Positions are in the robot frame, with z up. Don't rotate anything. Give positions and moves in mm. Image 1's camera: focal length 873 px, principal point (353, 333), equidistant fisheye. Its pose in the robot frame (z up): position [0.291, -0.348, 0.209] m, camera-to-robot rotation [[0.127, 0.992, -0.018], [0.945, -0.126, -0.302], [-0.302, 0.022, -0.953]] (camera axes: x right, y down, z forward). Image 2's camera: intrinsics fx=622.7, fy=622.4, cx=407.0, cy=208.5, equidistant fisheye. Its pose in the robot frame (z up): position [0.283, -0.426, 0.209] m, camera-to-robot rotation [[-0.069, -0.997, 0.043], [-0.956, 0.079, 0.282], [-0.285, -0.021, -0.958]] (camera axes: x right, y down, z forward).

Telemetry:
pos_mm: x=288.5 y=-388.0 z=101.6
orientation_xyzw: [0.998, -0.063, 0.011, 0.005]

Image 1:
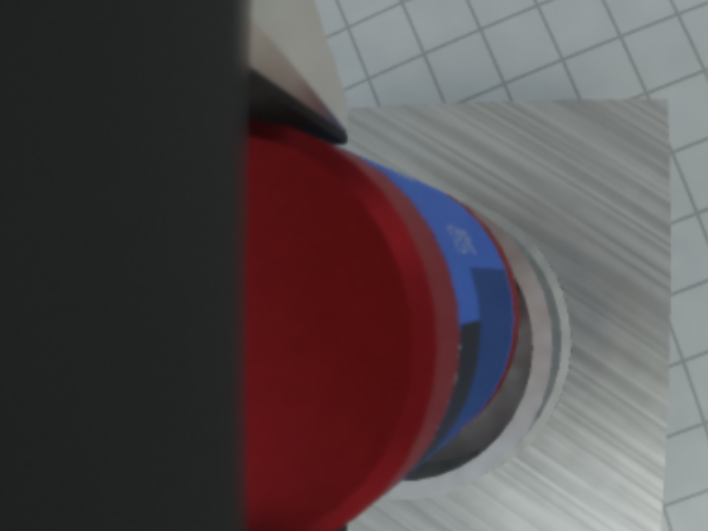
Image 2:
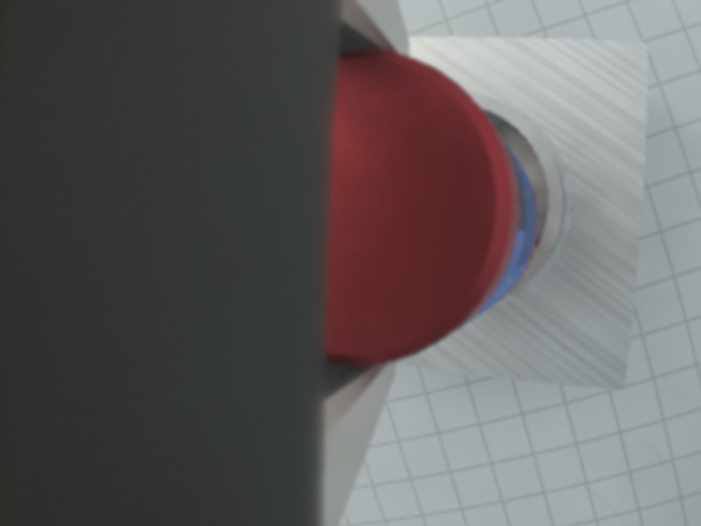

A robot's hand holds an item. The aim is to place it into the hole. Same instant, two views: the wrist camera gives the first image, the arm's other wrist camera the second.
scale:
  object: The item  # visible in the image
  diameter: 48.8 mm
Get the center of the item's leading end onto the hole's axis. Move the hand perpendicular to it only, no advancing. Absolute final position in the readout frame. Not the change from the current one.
x=294.0 y=-388.9 z=101.6
